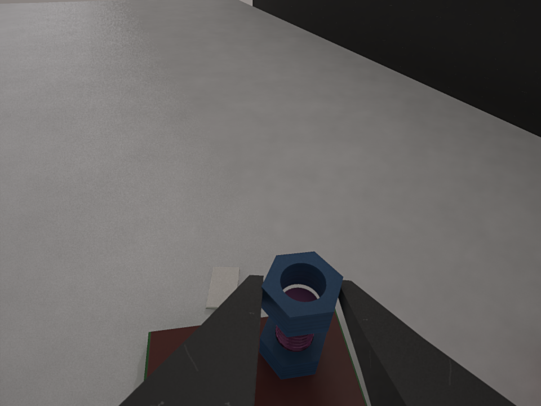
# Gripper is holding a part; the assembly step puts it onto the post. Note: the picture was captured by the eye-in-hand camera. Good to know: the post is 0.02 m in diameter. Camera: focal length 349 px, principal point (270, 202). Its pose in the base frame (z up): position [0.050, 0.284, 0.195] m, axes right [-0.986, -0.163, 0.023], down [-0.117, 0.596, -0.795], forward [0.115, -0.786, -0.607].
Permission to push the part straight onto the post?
Yes. It's lined up and straight, so guide it straight on.
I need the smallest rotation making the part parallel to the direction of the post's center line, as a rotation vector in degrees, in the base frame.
[0, 0, 0]
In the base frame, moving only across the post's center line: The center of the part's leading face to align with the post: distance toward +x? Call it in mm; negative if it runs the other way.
0
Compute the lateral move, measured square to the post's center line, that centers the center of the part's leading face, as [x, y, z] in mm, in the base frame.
[-0.1, 0.0, 0.0]
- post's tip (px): (299, 304)
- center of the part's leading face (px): (299, 302)
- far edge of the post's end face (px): (302, 288)
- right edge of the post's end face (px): (318, 308)
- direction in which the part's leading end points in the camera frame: [-0.04, 0.74, 0.68]
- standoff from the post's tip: 1 mm
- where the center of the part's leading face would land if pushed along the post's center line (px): (299, 304)
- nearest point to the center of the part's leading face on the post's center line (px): (299, 302)
